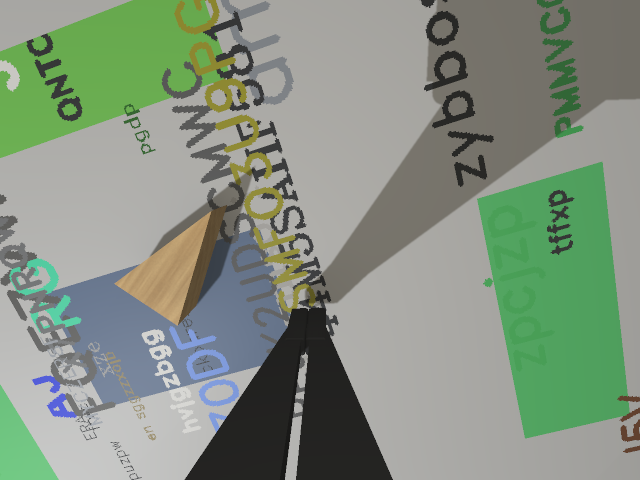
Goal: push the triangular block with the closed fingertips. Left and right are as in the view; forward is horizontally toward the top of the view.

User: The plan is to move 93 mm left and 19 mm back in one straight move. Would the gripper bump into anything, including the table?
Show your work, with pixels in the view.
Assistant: Path of the gripper's tip: (308, 315) to (131, 346)
Height above the table: 8 mm to 8 mm
Nothing is in the way.
Answer: No.

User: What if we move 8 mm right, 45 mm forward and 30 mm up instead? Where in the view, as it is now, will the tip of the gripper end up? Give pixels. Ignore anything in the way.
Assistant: (324, 242)

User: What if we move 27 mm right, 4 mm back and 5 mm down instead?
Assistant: (361, 317)

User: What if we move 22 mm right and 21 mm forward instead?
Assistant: (354, 276)
